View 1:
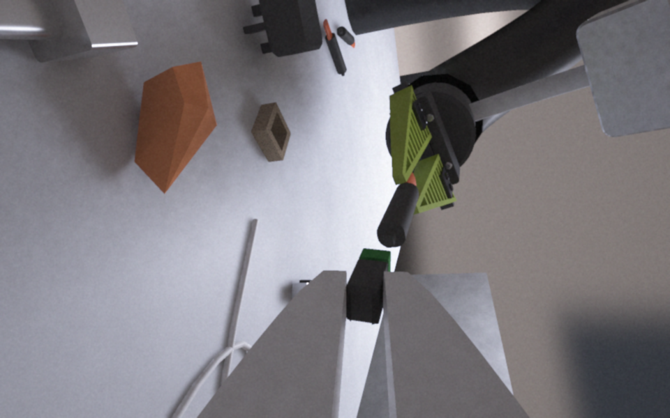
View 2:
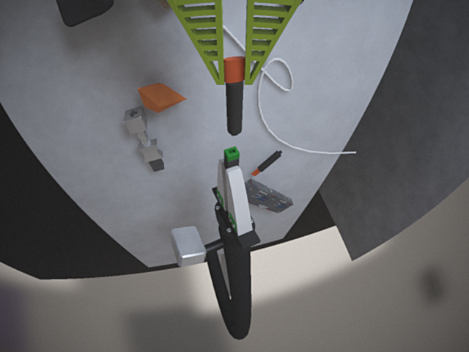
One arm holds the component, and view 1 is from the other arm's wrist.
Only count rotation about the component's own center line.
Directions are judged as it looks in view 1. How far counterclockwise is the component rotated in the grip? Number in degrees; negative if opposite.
-13.6
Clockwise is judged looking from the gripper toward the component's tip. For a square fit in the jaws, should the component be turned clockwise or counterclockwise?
Clockwise
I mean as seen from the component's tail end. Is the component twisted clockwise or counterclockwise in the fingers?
Counterclockwise
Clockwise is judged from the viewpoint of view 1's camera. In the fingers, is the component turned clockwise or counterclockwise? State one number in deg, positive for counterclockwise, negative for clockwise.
-13.6
